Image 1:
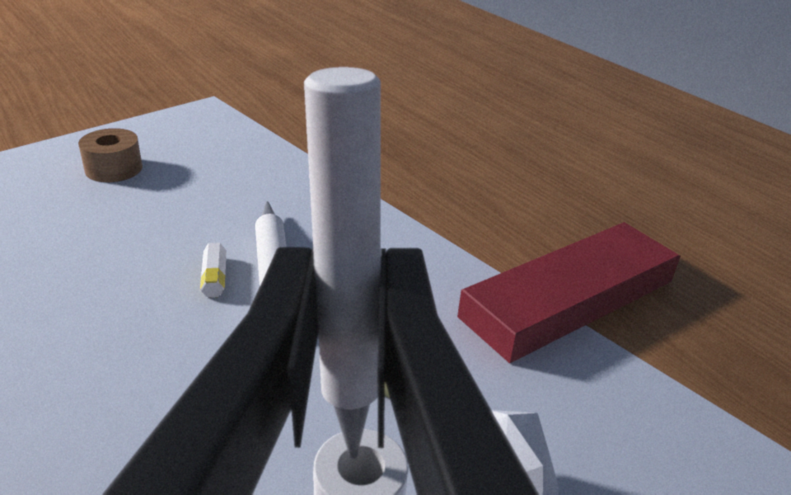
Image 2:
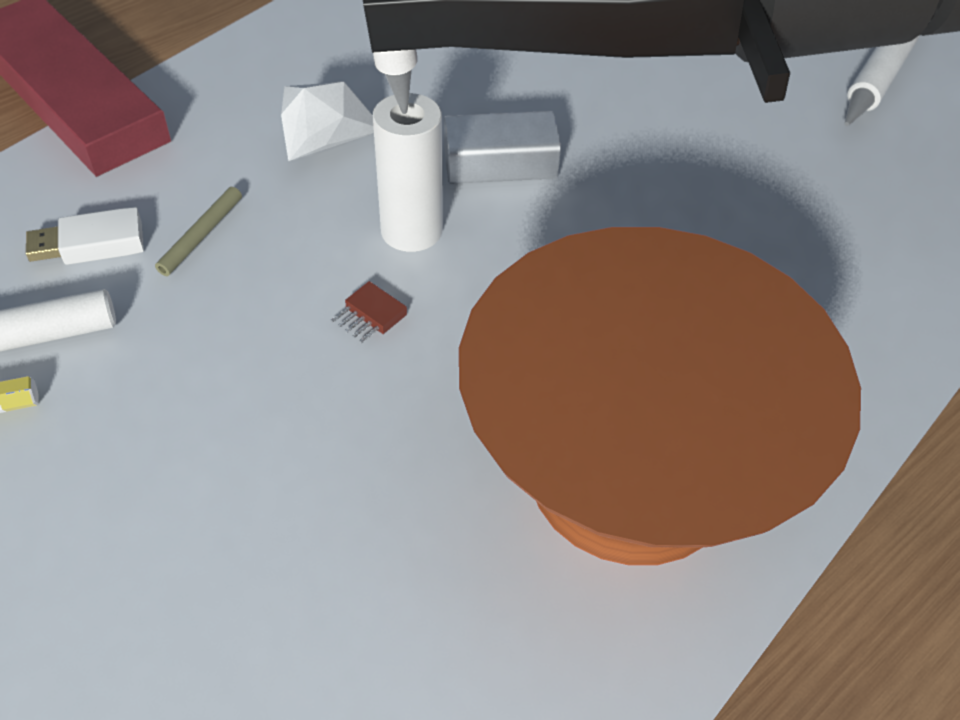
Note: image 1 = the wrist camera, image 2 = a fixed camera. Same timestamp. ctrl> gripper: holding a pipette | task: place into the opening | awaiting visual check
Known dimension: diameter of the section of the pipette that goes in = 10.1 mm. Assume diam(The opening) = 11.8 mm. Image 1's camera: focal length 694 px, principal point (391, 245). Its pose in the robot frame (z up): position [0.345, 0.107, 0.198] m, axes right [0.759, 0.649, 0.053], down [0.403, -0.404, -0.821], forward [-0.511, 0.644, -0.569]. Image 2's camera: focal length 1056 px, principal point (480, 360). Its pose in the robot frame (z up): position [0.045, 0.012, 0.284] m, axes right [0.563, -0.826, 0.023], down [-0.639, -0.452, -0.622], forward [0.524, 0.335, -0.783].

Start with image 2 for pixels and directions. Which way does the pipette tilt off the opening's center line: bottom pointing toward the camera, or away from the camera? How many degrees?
Away, 3°
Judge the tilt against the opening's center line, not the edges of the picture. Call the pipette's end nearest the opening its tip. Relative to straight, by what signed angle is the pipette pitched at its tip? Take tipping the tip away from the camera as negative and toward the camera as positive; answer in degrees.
-3°
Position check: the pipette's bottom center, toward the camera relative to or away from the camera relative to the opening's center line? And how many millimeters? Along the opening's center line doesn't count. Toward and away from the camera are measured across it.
Toward, 2.1 mm
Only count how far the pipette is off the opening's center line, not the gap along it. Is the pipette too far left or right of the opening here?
left
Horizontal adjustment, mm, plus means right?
0.9 mm
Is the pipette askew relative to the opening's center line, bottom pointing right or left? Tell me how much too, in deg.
Right, 5°
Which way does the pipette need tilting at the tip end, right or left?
Left
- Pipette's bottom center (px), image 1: (353, 455)
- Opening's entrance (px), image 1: (361, 465)
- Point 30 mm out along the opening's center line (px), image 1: (364, 378)
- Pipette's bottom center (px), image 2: (404, 111)
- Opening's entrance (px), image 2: (407, 113)
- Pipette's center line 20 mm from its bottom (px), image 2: (396, 64)
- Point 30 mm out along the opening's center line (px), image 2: (404, 37)
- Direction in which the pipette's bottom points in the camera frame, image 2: [0.07, 0.58, 0.82]
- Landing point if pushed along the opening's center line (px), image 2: (404, 117)
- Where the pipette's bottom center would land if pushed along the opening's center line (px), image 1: (353, 461)
